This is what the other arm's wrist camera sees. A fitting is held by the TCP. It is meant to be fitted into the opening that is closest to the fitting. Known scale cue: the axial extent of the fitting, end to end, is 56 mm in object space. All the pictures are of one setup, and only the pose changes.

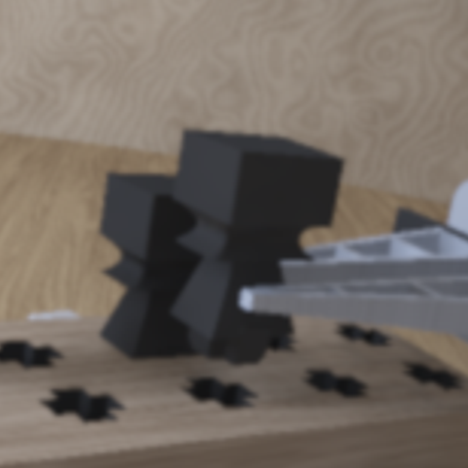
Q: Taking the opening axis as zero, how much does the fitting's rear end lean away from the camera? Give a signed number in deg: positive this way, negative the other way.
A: 0
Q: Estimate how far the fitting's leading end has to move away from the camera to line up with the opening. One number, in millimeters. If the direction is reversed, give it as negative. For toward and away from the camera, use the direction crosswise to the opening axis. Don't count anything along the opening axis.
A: 0.0
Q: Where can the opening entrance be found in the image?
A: [219, 392]

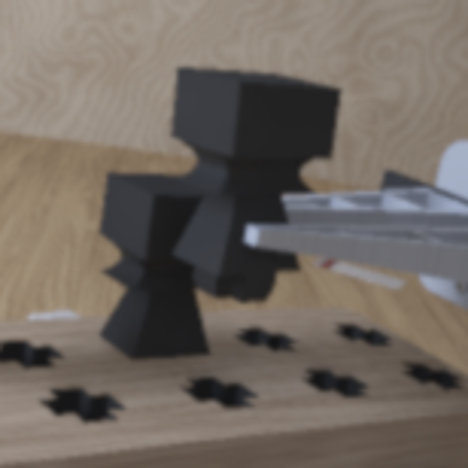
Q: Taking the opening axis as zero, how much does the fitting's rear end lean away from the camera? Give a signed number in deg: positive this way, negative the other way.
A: 0
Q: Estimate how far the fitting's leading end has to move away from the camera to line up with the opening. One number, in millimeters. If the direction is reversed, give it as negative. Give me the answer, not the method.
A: -1.7
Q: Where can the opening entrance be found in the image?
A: [219, 392]

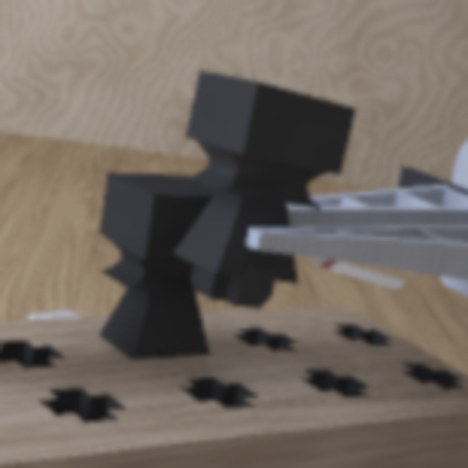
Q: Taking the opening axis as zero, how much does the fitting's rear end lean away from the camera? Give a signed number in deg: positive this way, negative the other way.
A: 6
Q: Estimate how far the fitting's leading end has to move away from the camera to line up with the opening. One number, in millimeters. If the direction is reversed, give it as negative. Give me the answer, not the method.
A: -2.9
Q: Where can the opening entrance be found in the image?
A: [219, 392]

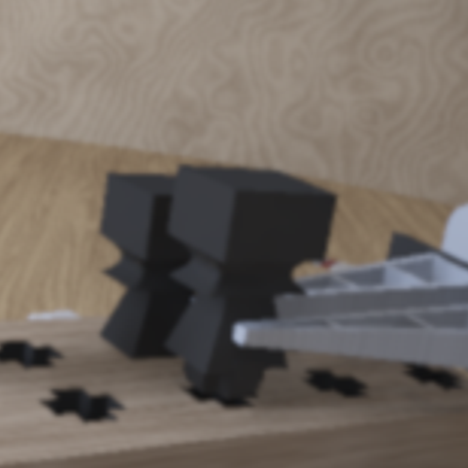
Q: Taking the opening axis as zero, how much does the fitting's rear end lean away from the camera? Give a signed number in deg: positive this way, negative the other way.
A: 0
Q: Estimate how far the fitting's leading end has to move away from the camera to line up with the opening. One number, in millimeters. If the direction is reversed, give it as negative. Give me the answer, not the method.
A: 0.0
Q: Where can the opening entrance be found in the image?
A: [219, 392]

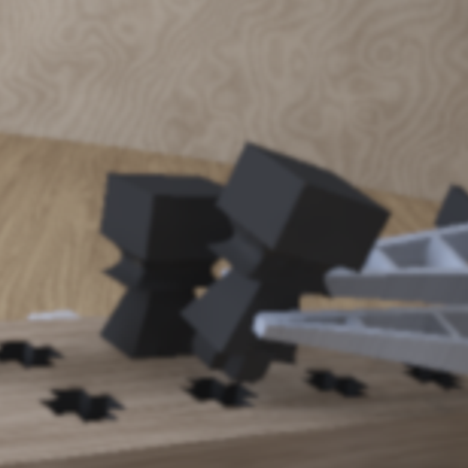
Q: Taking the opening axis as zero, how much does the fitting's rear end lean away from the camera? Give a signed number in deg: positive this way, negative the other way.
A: 0
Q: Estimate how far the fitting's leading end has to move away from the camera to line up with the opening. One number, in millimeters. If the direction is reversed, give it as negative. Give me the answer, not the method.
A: -0.1
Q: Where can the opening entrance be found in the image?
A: [219, 392]

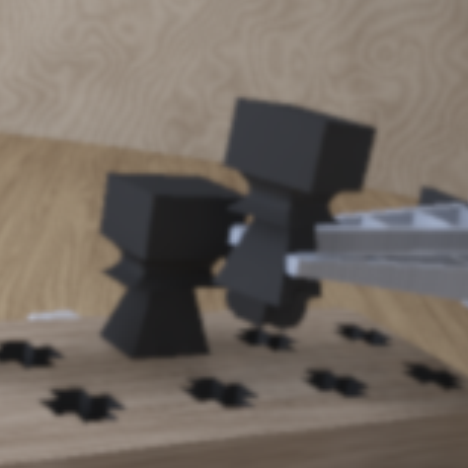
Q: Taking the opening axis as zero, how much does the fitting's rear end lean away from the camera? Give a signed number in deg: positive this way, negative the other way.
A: 3
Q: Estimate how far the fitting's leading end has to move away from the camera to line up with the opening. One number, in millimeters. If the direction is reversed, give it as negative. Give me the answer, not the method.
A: -7.2
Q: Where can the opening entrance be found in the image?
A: [219, 392]

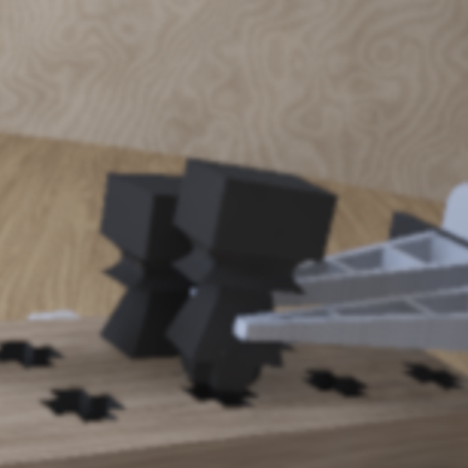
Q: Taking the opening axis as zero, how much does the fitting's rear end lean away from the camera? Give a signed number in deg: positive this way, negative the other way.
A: 2
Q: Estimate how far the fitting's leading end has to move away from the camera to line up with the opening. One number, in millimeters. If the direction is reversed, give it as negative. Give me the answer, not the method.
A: -3.7
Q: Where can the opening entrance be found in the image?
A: [219, 392]

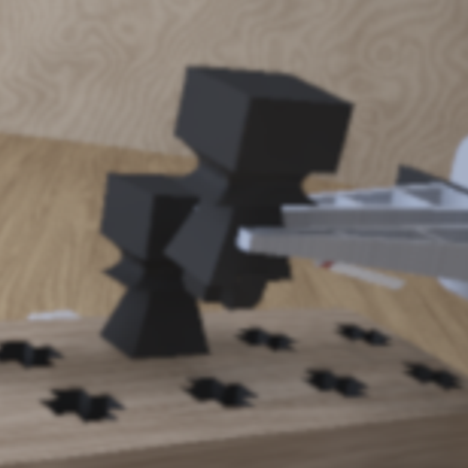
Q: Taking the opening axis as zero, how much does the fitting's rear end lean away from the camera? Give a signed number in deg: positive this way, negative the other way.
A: -6
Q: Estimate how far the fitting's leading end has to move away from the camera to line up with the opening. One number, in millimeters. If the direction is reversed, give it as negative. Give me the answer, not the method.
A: 3.2
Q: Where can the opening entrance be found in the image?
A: [219, 392]
